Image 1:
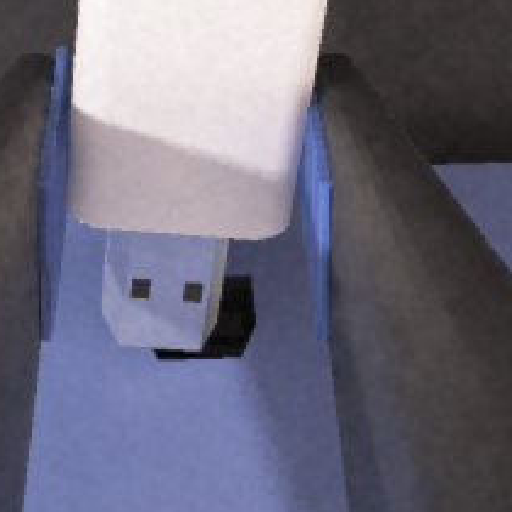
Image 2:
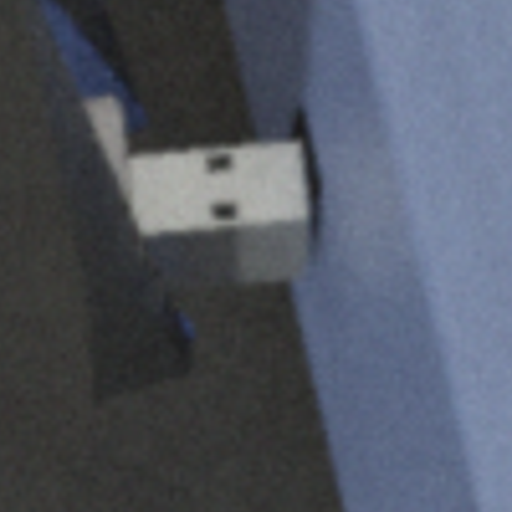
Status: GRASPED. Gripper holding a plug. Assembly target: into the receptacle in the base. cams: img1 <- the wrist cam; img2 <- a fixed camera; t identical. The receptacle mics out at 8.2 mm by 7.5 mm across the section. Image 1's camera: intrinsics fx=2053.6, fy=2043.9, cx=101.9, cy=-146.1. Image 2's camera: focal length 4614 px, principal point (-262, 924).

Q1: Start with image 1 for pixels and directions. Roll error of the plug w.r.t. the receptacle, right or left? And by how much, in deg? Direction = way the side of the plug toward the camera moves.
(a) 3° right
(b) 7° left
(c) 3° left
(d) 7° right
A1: c
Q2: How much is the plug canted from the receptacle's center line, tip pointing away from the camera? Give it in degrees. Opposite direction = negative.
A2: -4
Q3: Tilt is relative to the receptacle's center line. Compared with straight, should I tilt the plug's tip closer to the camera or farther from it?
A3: Farther from the camera.
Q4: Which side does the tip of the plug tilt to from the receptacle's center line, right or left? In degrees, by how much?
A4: left, 6°
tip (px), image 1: (159, 312)
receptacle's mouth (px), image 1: (197, 317)
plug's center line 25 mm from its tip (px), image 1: (195, 29)
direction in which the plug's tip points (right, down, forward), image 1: [-0.08, 0.84, 0.54]
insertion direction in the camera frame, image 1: [0.03, 0.81, 0.59]
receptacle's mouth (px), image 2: (307, 167)
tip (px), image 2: (304, 202)
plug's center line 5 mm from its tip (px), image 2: (230, 209)
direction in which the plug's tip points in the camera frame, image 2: [0.99, -0.09, -0.05]
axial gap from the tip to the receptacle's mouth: 0.8 mm
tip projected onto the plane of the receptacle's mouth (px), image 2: (315, 200)
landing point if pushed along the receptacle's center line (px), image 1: (159, 319)
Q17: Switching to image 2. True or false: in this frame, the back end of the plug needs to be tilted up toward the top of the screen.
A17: False
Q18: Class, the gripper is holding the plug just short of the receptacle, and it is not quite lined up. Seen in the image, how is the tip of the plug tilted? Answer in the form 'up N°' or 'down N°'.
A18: down 4°
